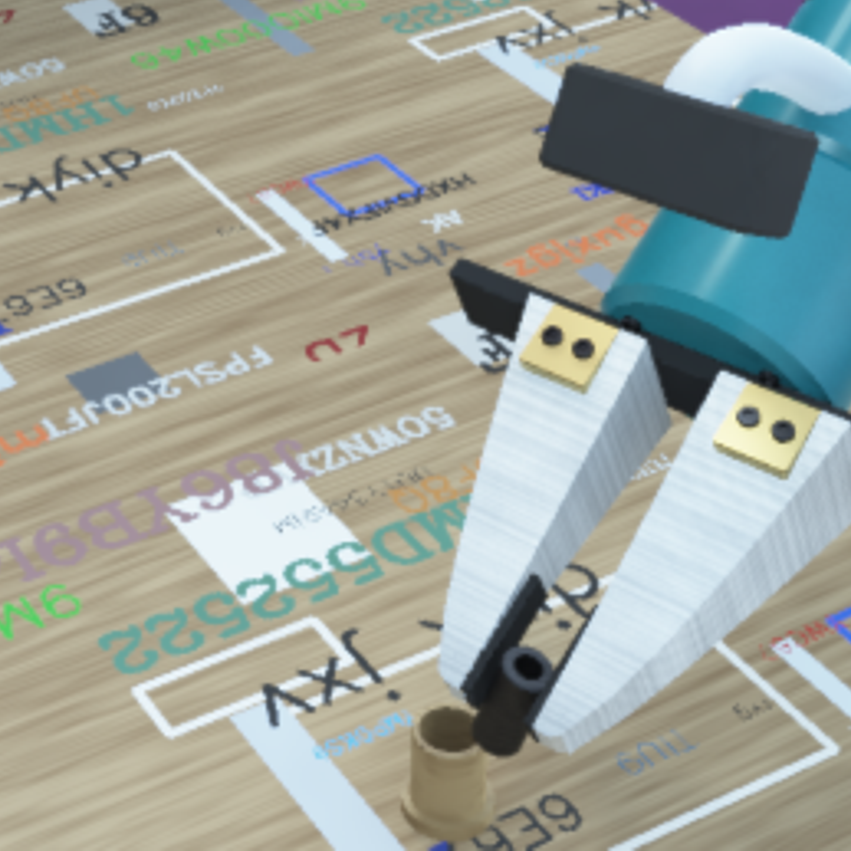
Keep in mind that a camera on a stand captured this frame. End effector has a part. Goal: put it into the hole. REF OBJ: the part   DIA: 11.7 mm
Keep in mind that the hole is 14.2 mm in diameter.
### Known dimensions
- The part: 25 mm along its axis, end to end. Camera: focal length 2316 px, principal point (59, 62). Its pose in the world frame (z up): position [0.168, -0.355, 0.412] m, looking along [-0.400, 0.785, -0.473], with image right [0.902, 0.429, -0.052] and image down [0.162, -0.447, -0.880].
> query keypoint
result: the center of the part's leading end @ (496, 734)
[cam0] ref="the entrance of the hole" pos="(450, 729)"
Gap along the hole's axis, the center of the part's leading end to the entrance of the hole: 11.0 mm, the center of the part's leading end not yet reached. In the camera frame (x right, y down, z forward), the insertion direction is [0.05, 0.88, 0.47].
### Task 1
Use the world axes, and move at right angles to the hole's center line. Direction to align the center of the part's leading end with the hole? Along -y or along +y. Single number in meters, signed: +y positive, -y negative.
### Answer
0.008
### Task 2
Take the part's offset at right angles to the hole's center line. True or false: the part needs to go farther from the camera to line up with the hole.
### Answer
True
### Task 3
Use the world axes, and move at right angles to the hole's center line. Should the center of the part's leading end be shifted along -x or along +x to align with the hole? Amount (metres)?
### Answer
-x, 0.013 m
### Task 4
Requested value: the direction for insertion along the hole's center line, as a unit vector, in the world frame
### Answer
[0.00, 0.00, -1.00]
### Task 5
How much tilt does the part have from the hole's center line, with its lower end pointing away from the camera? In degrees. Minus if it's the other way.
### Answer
8.7
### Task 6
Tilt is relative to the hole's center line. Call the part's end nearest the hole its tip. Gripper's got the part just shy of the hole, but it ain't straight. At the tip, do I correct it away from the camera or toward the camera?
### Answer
Toward
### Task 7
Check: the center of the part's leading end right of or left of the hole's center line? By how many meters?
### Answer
Right, 0.010 m
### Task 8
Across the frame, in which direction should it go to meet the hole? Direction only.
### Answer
left
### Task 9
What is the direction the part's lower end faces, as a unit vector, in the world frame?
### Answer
[-0.27, 0.08, -0.96]
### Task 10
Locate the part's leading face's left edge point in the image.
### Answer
(471, 728)
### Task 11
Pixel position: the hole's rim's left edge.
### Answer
(418, 726)
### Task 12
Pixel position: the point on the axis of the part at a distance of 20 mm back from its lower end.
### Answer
(522, 680)
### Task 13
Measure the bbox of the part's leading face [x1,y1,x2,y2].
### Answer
[471, 711, 522, 757]
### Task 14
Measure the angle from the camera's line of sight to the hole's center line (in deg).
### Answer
45.8°
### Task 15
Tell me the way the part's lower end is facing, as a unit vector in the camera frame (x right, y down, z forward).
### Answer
[-0.16, 0.76, 0.63]
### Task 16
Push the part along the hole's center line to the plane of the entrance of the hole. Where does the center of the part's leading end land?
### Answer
(495, 771)
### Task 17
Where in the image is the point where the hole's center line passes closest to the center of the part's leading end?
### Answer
(451, 693)
